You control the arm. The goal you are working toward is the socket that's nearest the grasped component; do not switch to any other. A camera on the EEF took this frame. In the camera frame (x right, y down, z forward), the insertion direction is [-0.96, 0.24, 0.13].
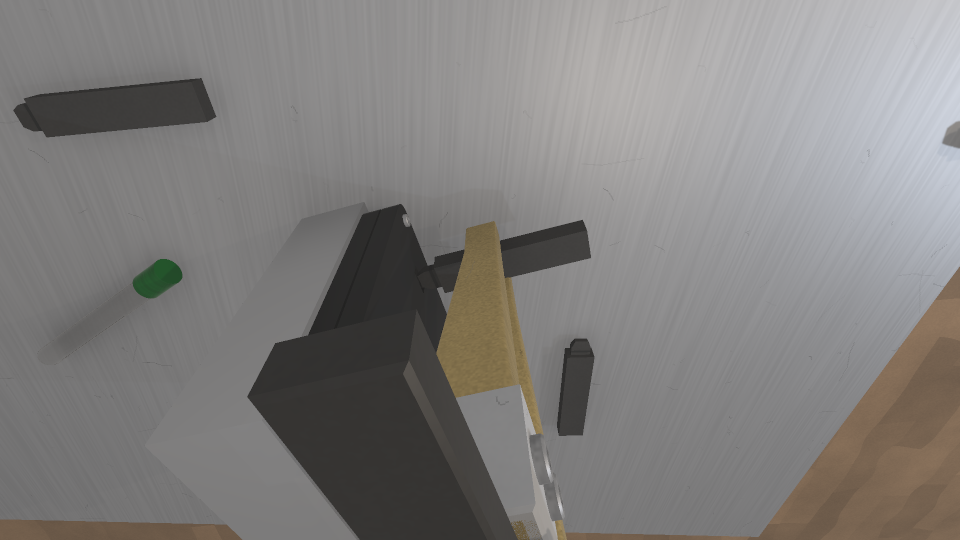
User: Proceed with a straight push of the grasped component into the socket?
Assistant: Not yet. Roll the grasped component 7.1° clockwise, as seen from its tail end. Then push it straight in.
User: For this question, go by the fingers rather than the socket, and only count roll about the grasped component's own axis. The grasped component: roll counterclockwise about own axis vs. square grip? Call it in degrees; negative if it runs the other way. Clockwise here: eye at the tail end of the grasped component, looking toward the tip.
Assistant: +7.1
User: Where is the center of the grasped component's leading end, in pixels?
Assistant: (420, 279)
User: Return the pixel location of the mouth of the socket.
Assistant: (419, 280)
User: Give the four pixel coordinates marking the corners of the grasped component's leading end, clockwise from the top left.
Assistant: (417, 272), (422, 283), (422, 287), (417, 276)
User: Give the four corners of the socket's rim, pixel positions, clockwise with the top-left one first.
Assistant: (415, 265), (424, 287), (423, 293), (414, 272)
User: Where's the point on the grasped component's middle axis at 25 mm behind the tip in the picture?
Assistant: (496, 261)
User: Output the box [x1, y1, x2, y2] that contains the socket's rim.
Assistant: [414, 265, 424, 293]
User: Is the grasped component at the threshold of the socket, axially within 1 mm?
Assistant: Yes
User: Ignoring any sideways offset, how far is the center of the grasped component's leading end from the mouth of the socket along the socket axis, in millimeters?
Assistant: 0 mm
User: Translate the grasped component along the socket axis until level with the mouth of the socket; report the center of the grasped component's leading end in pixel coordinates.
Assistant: (419, 280)
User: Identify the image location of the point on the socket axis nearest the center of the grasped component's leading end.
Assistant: (420, 279)
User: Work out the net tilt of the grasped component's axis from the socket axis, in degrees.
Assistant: 0.0
